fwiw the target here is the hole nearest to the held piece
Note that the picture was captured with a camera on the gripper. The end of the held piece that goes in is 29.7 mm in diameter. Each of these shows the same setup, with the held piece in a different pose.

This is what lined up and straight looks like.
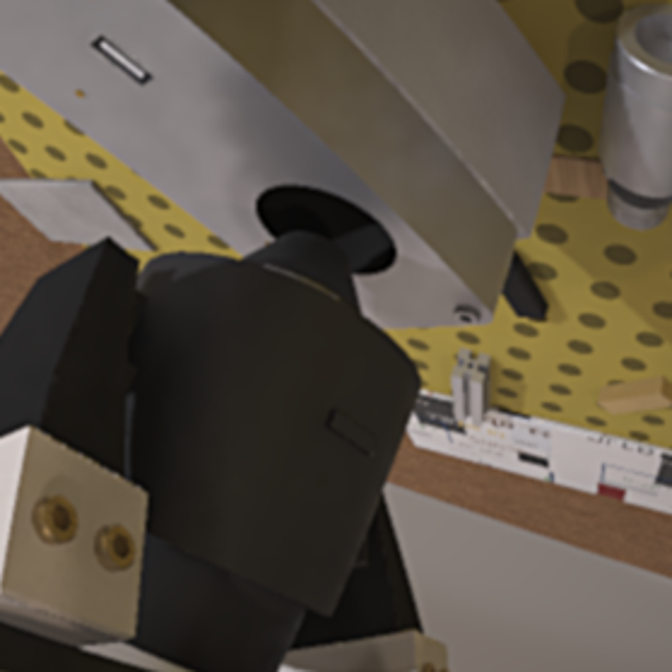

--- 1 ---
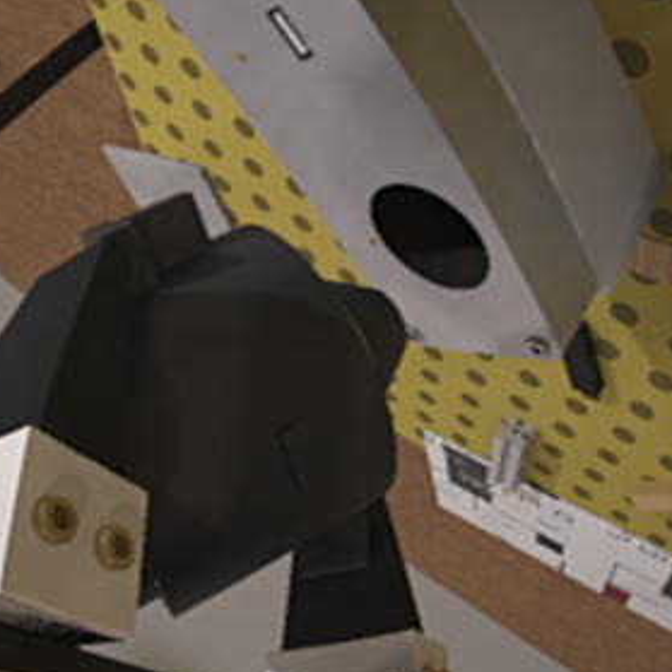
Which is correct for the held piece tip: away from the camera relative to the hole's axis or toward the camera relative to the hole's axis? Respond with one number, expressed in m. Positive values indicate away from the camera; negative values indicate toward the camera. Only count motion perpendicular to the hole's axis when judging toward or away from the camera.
-0.0036

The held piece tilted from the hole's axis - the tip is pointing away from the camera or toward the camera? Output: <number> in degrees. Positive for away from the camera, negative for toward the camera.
2

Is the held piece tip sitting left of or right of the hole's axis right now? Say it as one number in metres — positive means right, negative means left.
0.0034

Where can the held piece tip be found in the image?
(385, 320)

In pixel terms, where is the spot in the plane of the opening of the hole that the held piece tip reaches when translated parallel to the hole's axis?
(446, 241)

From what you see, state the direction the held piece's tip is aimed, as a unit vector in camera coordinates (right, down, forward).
[0.86, -0.44, 0.26]

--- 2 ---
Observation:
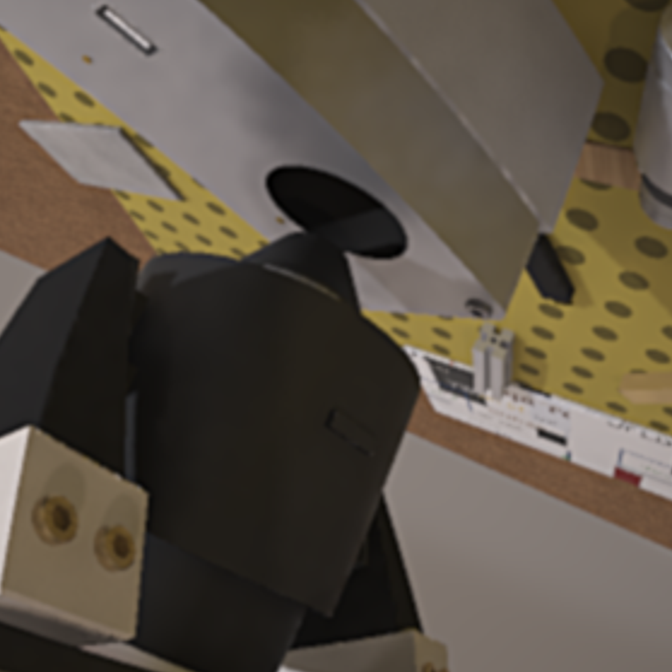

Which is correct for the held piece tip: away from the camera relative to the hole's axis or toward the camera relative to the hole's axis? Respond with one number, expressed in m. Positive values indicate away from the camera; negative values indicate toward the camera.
0.0065

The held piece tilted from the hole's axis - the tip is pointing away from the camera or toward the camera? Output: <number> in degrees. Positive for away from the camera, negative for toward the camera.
5

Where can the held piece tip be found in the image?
(316, 252)

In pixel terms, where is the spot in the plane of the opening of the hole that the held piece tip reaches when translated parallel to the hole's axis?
(329, 227)

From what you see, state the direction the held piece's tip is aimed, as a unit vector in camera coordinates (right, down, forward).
[0.41, -0.87, 0.28]

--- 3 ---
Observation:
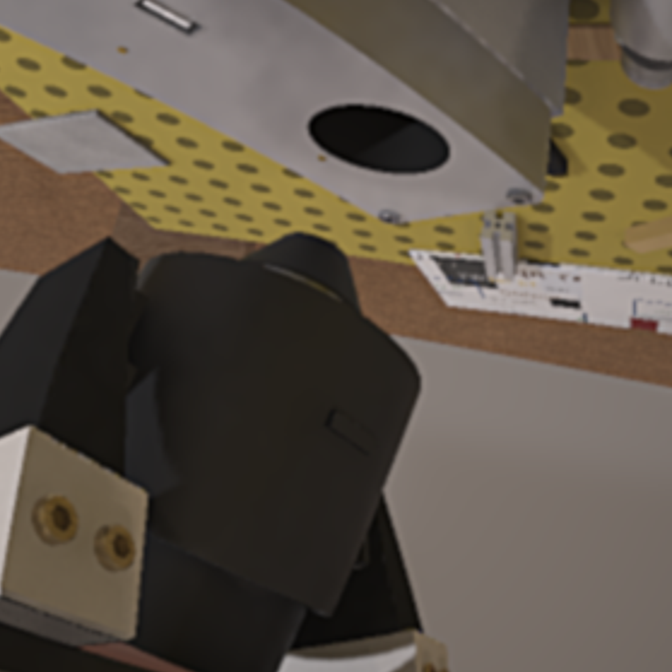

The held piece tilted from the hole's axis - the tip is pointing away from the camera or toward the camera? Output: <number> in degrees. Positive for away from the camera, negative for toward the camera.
10

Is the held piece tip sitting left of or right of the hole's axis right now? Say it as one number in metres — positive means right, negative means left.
-0.0079

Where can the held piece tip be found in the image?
(316, 252)

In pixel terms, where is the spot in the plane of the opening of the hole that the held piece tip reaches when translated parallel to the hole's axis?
(342, 132)

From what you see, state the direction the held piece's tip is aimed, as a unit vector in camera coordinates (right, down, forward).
[0.41, -0.87, 0.28]

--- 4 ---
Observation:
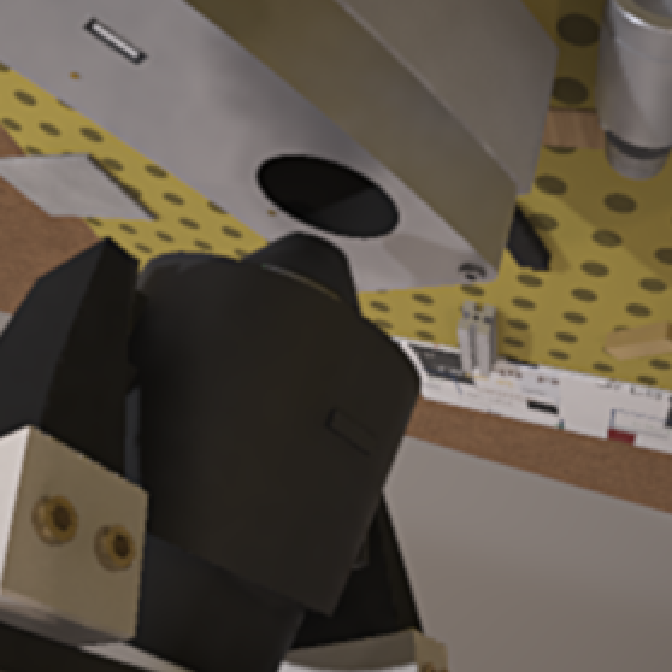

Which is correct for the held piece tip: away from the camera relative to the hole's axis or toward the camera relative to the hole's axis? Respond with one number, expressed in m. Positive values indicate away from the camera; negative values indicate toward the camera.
0.0015

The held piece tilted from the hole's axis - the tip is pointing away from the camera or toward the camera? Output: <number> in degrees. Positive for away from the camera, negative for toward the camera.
3

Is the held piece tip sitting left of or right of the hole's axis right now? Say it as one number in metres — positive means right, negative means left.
0.0017

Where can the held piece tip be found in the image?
(316, 252)

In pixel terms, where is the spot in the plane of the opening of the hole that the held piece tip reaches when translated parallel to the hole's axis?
(333, 205)

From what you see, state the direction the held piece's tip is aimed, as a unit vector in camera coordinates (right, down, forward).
[0.41, -0.87, 0.28]

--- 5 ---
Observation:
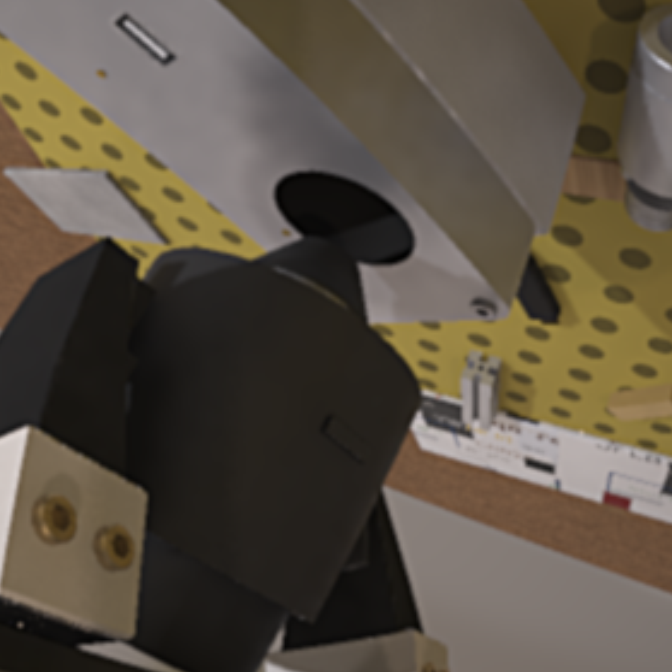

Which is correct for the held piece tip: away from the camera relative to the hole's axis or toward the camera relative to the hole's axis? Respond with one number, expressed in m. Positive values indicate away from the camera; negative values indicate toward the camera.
0.0026

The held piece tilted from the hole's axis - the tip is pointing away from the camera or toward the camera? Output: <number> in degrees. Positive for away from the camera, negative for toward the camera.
0

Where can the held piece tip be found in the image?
(328, 259)

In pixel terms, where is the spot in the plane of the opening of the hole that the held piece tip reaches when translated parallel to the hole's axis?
(343, 228)

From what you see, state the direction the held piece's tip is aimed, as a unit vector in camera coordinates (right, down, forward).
[0.48, -0.83, 0.28]

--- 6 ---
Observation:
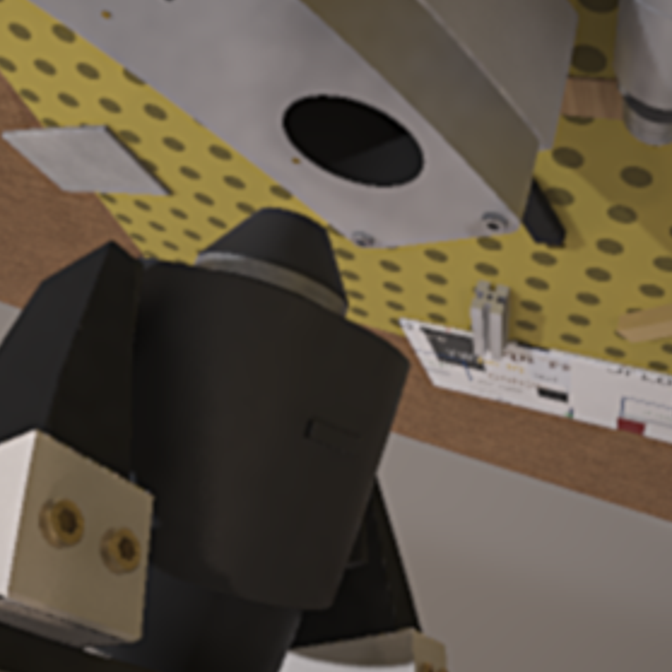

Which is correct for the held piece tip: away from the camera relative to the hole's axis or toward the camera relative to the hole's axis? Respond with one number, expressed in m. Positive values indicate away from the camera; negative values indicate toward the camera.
-0.0028

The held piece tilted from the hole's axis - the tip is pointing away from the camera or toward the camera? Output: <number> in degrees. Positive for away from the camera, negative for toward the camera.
-6

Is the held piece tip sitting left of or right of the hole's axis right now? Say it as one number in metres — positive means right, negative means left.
-0.0048

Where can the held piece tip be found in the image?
(293, 223)

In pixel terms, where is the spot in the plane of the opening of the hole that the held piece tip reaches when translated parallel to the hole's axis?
(333, 128)

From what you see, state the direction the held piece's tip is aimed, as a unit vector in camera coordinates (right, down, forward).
[0.33, -0.94, 0.12]

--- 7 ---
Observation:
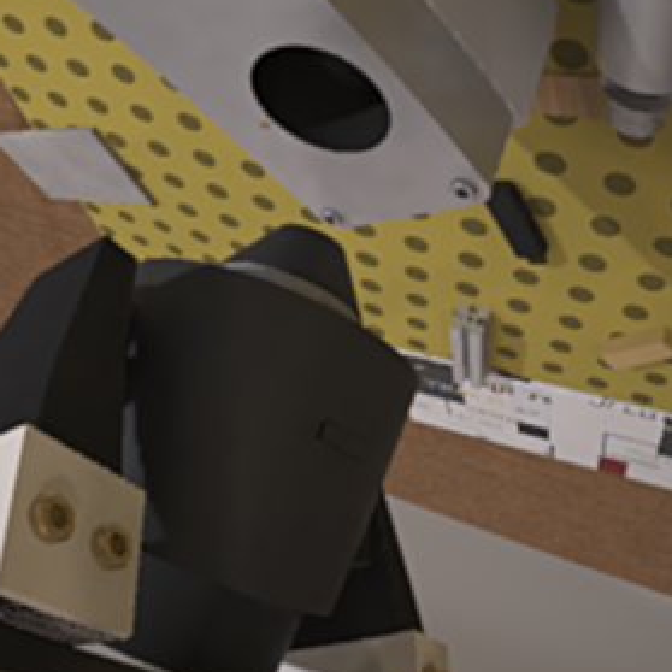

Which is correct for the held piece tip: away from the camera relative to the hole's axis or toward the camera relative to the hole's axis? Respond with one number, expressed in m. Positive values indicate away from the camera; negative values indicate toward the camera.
0.0076

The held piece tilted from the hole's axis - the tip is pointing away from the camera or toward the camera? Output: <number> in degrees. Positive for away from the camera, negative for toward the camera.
-6

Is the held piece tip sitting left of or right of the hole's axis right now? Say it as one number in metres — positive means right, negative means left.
0.0114

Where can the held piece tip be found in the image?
(311, 242)

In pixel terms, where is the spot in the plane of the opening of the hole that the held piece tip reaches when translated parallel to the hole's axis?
(358, 146)

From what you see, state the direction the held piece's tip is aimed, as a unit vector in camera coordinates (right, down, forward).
[0.39, -0.90, 0.20]
